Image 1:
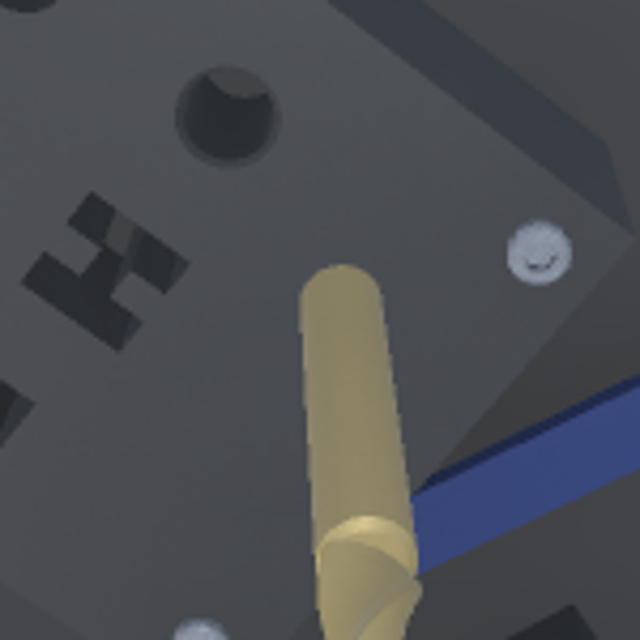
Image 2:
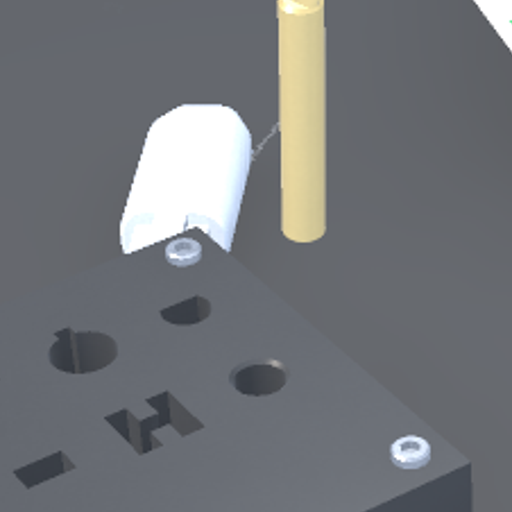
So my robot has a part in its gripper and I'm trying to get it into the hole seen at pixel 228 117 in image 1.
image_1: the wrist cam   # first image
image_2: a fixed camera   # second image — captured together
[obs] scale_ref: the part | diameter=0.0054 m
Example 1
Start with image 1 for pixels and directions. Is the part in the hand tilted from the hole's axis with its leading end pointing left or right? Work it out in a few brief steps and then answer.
Leading end at (340, 299)
30 mm back along its center line: (363, 526)
If it were straight, that would be at (325, 498)
The difference has a component of 42.1 px right
At about 18.72 px/mm, that's 42.1 / 18.72 = 2.2 mm
Its back end leans asin(2.2 / 30) = 4° that way, so its leading end points left
Answer: left
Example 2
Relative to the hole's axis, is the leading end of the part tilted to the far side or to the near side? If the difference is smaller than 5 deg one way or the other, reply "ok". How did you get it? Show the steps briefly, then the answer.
Leading end at (340, 299)
30 mm back along its center line: (363, 526)
If it were straight, that would be at (325, 498)
The difference has a component of 22.2 px to the far side
At about 16.96 px/mm, that's 22.2 / 16.96 = 1.3 mm
Its back end leans asin(1.3 / 30) = 2° that way, so its leading end points to the near side
Answer: ok
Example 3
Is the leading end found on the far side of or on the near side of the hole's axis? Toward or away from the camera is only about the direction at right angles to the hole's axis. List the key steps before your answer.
Image 1: leading end at (340, 299), hole at (228, 117)
Image 2: leading end at (304, 231), hole at (259, 377)
Let g be the gap along the axis, d the offset away from image 1's camera, and s the offset to the right in image 1
s ≈ 10.1 mm
In image 1 it looks 9.6 mm out along the axis: 0.28 g + 0.95 d - 0.1 s = 9.6
In image 2 it looks 17.5 mm out along the axis: 0.8 g - 0.51 d - 0.32 s = 17.5
Solving: g = 27.8 mm, d = 3.0 mm
Answer: far side
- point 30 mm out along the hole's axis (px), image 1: (193, 245)
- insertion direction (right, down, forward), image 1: [0.00, -0.33, 0.94]
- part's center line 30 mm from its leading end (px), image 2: (301, 28)
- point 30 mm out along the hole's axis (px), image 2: (244, 187)
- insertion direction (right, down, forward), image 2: [0.07, 0.79, 0.60]
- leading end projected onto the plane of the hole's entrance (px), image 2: (315, 408)
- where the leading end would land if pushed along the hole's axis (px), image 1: (349, 174)
